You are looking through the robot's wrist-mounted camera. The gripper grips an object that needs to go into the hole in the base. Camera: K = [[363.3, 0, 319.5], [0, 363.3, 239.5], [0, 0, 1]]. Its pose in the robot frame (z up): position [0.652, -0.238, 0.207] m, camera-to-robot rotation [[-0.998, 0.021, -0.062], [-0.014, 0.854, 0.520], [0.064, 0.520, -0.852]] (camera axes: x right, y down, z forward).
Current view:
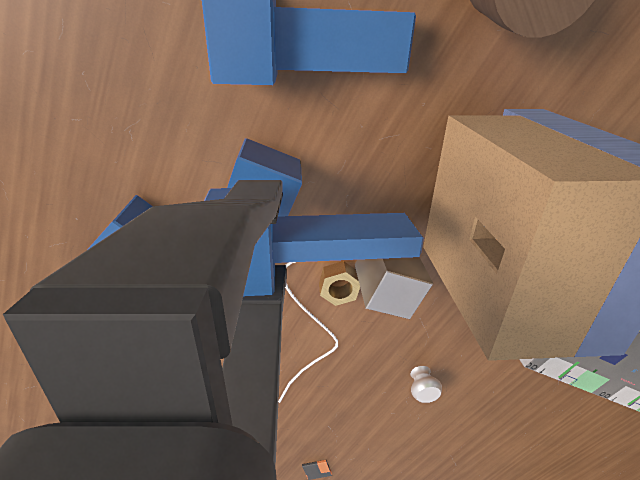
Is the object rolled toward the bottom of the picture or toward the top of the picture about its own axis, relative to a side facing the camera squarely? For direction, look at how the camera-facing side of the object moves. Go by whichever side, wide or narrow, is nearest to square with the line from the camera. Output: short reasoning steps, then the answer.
Across its tip, its midline runs from (412, 240) to (415, 226)
Square to the camera, that would run from (414, 241) to (413, 225)
So it's rolled about 28° toward the bottom of the picture
Answer: down
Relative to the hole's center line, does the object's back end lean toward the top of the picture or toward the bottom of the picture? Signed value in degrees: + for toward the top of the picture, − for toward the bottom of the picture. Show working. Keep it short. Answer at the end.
Tip at (413, 233)
50 mm back along its center line: (302, 237)
If it were straight, that would be at (301, 235)
The difference has a component of 1.7 px toward the bottom of the picture
At about 2.29 px/mm, that's 1.7 / 2.29 = 0.7 mm
Its back end leans asin(0.7 / 50) = 1° that way, so its tip points toward the top of the picture
Answer: -1
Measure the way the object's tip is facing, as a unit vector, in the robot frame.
[-1.00, 0.01, -0.04]
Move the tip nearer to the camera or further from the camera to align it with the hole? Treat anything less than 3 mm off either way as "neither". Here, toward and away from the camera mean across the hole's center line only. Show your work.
Tip at (413, 233), hole at (485, 243)
Gap along the axis ≈ 27.9 mm
Pushed straight in, it lands at (474, 232)
Its miss has a component of 10.5 px further from the camera
Scale that way ≈ 1.14 px/mm
Offset = 10.5 / 1.14 = 9.2 mm
Answer: nearer
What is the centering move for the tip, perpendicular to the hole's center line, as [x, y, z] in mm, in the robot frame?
[0.0, -0.5, 10.5]
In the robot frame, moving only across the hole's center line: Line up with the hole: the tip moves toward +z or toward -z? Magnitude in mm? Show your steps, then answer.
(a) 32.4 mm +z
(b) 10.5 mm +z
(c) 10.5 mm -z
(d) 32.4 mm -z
Move toward the bottom of the picture ≈ 5.1 mm, along [0.00, 0.85, 0.52]
Move further from the camera ≈ -9.2 mm, along [0.00, 0.52, -0.85]
z: 5.1 × 0.52 + -9.2 × -0.85 = 10.5 mm
Answer: b
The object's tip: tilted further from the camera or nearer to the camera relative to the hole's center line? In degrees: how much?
2 degrees further
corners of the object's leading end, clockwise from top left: (407, 216), (423, 238), (421, 253), (405, 229)
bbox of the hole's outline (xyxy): [470, 219, 503, 271]
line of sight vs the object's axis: 70 degrees
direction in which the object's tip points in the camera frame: [0.99, -0.04, 0.10]
